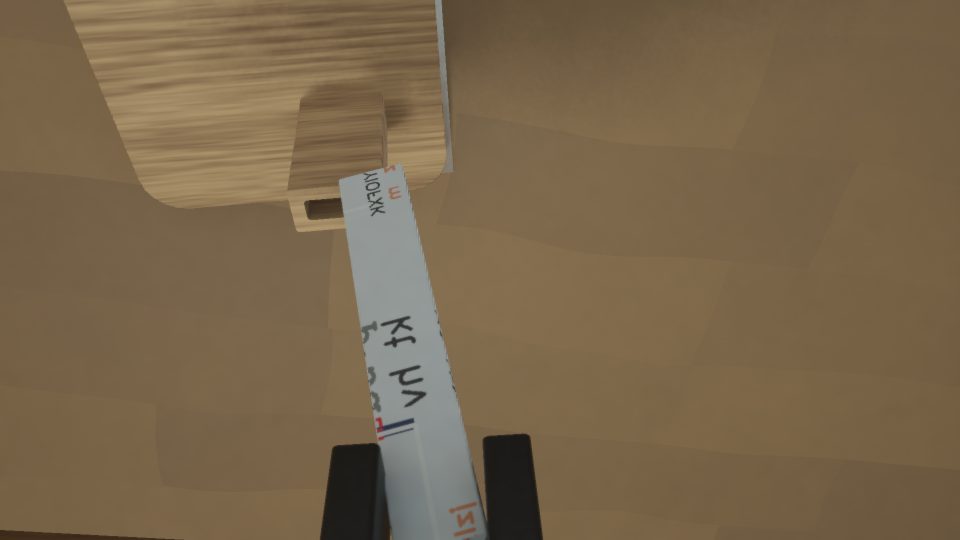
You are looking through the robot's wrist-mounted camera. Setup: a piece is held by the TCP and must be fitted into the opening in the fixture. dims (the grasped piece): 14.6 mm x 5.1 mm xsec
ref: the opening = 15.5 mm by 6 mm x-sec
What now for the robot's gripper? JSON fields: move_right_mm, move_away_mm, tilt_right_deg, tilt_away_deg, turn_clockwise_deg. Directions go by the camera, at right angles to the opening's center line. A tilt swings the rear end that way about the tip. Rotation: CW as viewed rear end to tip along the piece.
{"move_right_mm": -7.3, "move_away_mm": 10.3, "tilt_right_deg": -8, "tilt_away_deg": -5, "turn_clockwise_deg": 8}
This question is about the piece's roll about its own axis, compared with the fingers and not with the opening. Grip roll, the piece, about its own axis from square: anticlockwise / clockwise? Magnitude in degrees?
anticlockwise, 7°
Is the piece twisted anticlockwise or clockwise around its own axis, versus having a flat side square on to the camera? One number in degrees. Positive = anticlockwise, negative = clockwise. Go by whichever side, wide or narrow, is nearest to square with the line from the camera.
+6
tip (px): [372, 176]
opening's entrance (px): [338, 207]
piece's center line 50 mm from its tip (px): [406, 354]
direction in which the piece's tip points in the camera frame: [-0.22, -0.74, 0.64]
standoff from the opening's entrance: 1.1 mm
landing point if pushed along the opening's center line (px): [372, 174]
